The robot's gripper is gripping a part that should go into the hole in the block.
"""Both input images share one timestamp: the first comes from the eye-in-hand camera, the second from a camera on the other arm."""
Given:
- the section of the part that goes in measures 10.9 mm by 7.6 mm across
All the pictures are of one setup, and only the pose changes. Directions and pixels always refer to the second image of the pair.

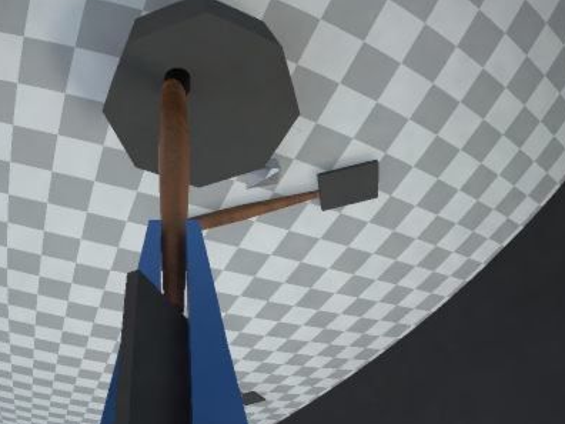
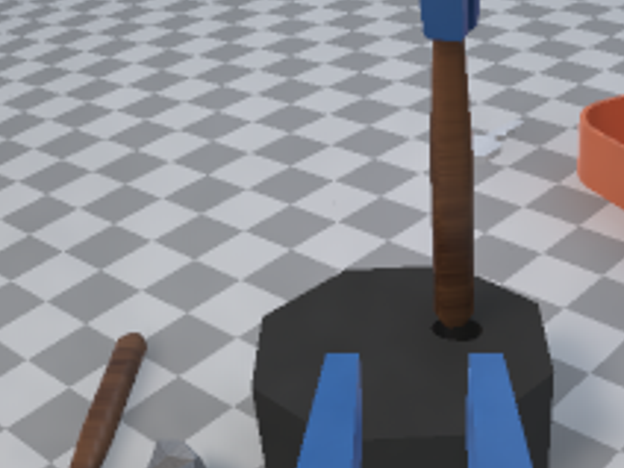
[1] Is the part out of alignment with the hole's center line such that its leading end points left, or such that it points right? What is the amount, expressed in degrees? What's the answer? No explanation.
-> 0 deg

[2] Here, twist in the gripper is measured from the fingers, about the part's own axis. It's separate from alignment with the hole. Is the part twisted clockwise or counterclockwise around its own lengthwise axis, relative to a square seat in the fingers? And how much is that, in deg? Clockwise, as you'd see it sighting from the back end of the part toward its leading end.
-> Counterclockwise, 29 deg

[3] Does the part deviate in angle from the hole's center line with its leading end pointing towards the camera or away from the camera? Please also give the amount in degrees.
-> 0 deg

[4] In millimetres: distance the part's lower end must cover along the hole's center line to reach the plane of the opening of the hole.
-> 1.1 mm

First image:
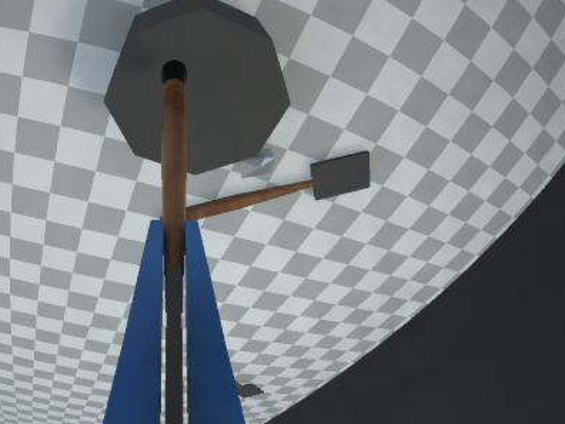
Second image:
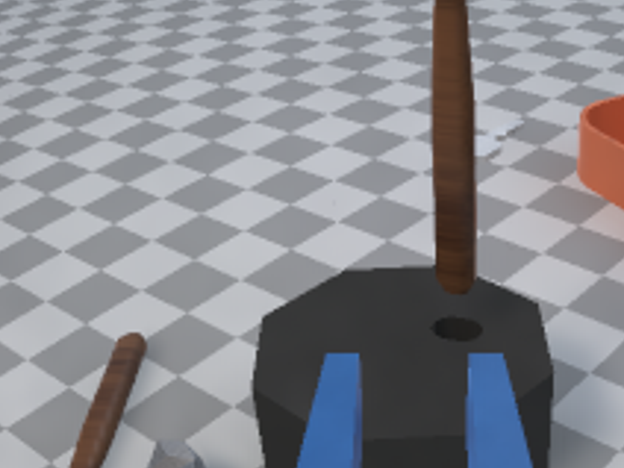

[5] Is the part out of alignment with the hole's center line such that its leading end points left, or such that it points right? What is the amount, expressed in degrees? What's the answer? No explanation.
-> 0 deg

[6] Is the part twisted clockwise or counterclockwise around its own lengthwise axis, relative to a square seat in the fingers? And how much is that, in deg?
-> 0 deg

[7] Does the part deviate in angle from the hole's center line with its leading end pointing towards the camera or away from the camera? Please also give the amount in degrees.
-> 0 deg

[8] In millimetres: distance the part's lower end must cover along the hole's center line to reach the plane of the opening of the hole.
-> 12.6 mm

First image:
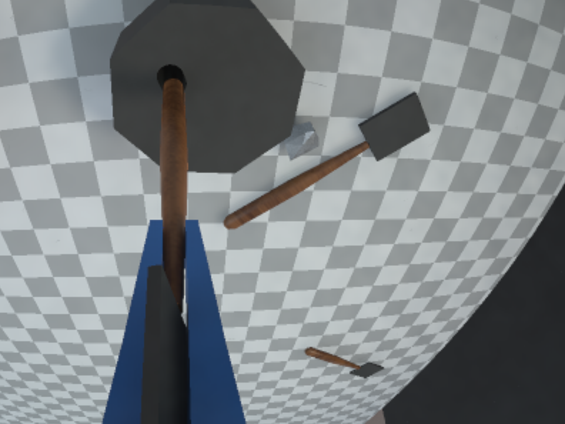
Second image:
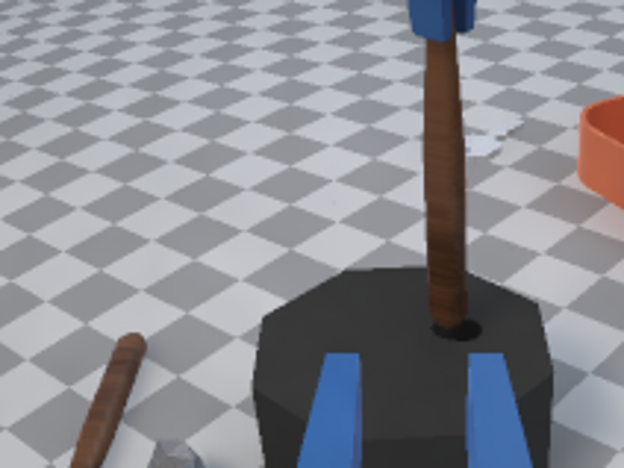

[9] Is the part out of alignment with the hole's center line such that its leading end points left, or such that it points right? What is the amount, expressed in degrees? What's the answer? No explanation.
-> 0 deg

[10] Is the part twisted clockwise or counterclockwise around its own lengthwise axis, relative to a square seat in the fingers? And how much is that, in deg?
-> Counterclockwise, 13 deg

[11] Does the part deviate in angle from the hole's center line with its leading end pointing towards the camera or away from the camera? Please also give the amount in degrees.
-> 0 deg

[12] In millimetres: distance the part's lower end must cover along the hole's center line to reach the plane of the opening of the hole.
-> 1.4 mm

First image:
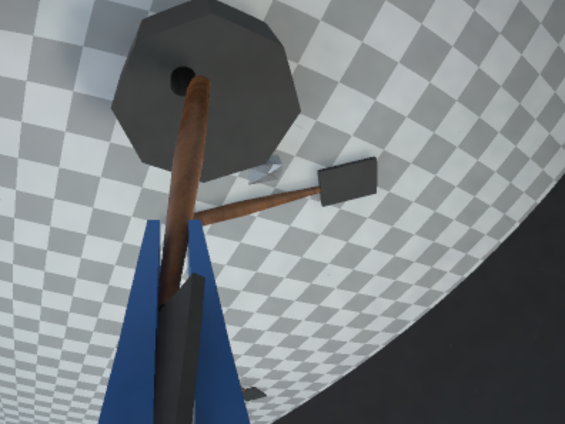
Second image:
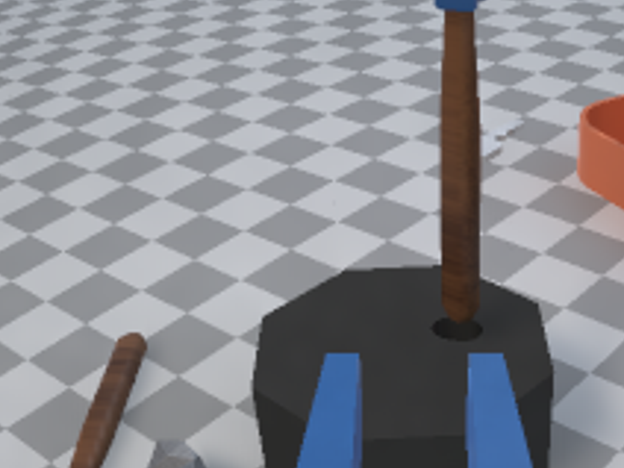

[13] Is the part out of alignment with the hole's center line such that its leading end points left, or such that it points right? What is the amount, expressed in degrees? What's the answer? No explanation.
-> Left, 1 deg

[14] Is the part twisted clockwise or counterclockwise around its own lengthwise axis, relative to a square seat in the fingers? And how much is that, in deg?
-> Clockwise, 24 deg

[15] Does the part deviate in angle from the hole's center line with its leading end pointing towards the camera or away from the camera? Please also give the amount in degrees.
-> Towards, 7 deg

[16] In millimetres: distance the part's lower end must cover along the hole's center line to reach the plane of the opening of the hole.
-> 8.3 mm

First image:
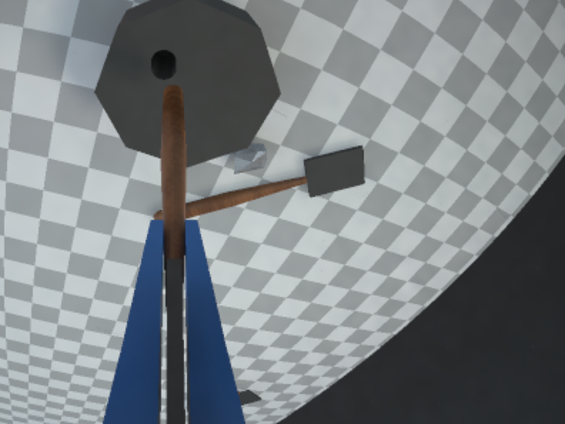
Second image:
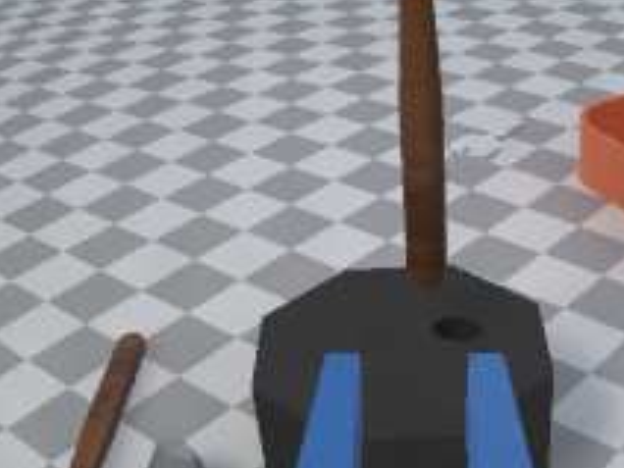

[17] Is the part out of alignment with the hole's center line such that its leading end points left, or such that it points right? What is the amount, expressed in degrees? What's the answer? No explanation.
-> 0 deg

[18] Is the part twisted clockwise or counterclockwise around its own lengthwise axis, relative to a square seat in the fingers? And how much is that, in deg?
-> 0 deg

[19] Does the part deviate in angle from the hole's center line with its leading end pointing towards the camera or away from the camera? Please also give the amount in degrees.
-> 0 deg

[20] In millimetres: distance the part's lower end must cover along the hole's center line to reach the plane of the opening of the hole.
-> 16.3 mm

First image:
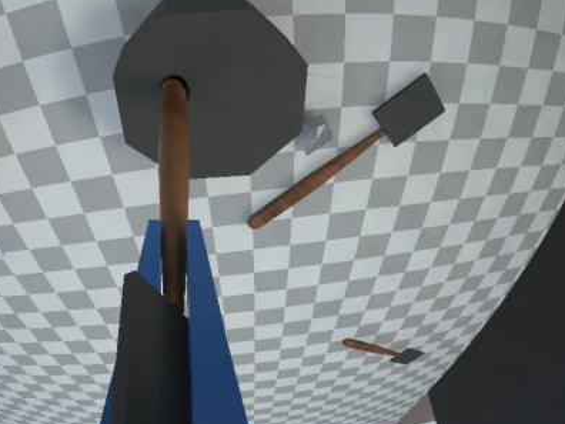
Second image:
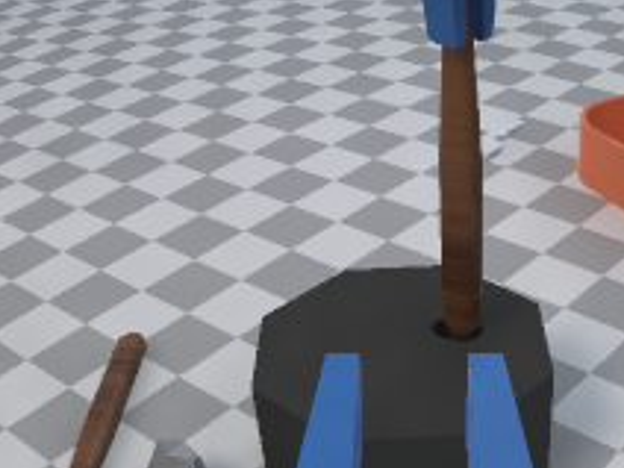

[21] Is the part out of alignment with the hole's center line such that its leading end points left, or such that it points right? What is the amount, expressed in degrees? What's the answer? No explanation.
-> 0 deg

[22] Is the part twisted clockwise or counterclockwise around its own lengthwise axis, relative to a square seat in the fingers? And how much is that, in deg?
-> Counterclockwise, 32 deg

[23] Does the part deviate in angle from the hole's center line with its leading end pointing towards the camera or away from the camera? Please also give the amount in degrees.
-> 0 deg

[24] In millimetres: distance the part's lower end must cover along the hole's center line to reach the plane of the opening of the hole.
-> 0.2 mm
